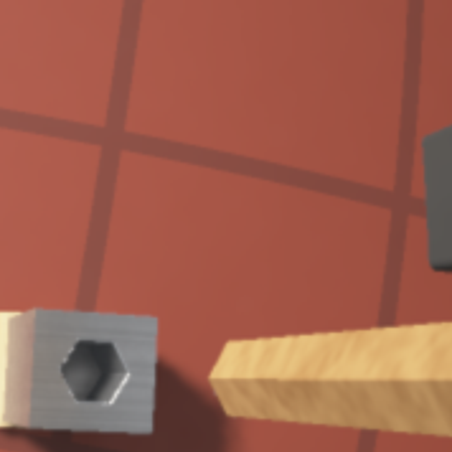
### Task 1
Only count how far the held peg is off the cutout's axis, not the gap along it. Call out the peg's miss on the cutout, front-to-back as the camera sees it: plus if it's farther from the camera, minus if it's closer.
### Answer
+6 mm
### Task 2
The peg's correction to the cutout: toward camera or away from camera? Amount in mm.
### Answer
Toward camera, 6 mm.
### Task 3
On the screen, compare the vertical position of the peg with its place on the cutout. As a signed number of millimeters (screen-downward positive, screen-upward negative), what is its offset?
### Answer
+1 mm
